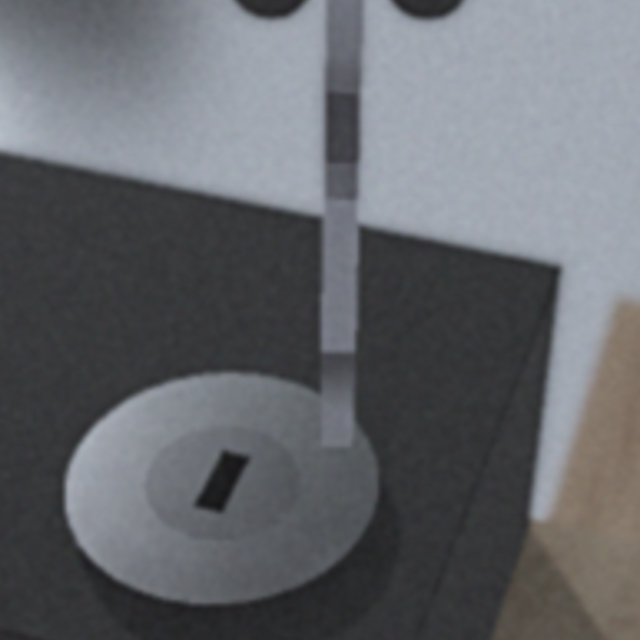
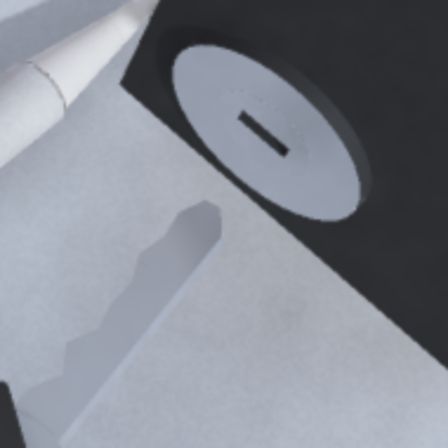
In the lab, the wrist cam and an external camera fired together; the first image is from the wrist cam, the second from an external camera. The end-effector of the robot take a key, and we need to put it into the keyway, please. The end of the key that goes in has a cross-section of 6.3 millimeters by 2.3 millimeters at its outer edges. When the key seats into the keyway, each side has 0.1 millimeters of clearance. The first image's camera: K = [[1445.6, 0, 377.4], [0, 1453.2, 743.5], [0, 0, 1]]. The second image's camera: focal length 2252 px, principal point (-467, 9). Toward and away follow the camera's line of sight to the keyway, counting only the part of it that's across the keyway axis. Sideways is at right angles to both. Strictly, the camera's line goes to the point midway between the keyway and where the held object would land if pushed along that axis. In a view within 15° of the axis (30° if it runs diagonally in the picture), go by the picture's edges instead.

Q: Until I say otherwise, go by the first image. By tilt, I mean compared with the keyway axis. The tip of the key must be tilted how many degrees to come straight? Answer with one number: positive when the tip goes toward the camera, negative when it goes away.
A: -5°
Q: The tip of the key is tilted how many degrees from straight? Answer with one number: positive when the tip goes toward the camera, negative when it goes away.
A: +5°
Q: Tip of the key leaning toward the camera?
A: Yes
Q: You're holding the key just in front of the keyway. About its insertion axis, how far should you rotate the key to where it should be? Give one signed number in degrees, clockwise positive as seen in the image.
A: +19°
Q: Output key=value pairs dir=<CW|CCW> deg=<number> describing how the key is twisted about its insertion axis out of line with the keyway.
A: dir=CCW deg=19
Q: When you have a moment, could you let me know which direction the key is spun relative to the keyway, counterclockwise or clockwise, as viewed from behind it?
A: Counterclockwise
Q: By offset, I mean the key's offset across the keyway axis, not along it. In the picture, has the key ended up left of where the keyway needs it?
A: No
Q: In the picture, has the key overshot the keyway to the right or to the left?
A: It has overshot to the right.
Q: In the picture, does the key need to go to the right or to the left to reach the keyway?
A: It needs to go to the left.
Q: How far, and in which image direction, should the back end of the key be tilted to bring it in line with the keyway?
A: 3° to the left
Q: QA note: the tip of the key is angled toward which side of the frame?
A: Left
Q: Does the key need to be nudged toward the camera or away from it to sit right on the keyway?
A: Away from it
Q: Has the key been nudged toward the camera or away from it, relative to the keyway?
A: Toward it
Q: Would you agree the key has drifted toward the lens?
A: Yes
